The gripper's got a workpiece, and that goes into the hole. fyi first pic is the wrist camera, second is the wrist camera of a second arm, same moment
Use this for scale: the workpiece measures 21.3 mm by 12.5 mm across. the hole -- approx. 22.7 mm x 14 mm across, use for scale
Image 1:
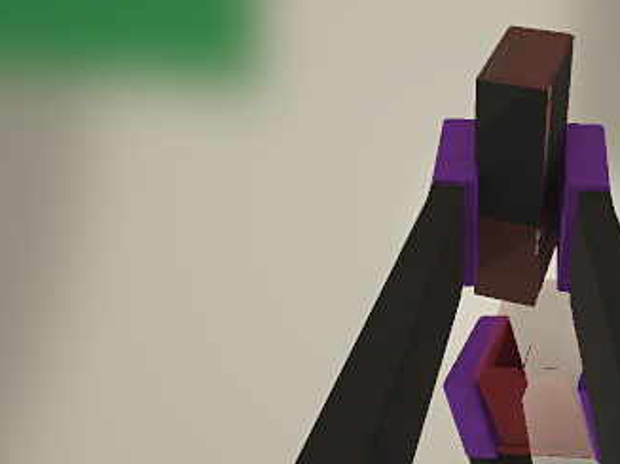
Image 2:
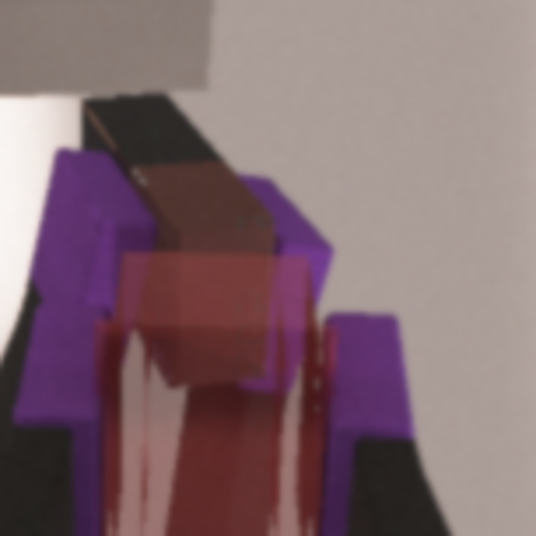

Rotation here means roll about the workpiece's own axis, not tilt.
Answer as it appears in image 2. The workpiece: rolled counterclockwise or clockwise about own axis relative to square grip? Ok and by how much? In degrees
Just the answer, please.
13° counterclockwise

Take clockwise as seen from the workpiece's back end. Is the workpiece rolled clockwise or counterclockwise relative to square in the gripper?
clockwise

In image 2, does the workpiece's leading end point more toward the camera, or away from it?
toward
